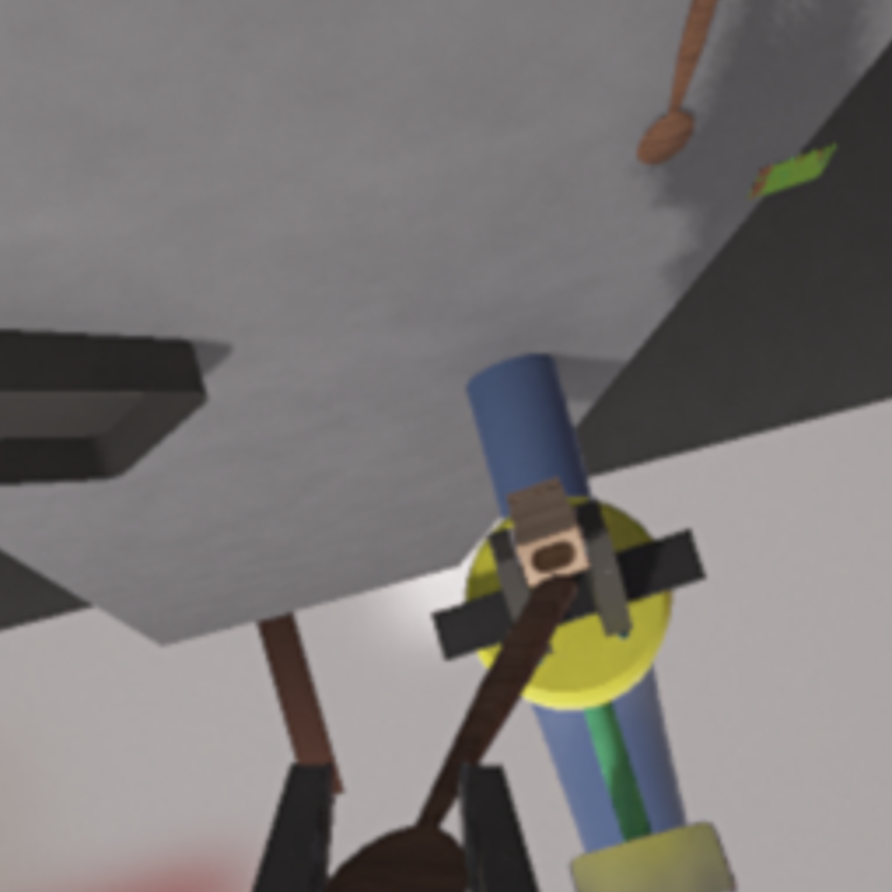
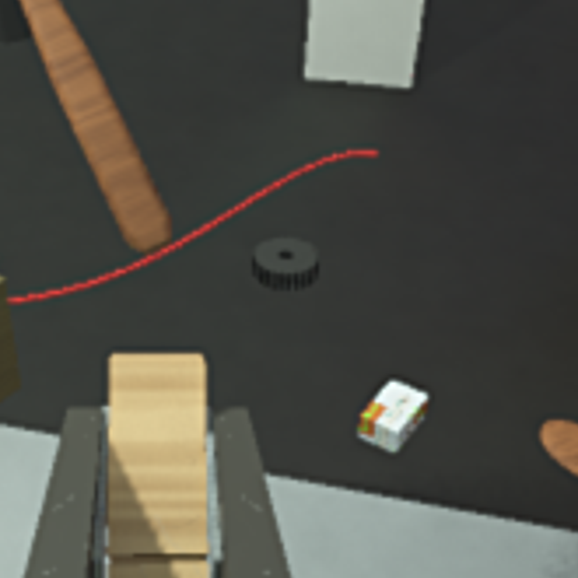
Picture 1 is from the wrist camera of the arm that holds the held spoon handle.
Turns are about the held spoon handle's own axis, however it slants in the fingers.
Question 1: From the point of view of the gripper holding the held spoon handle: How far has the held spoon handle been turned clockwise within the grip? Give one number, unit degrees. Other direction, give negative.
-18
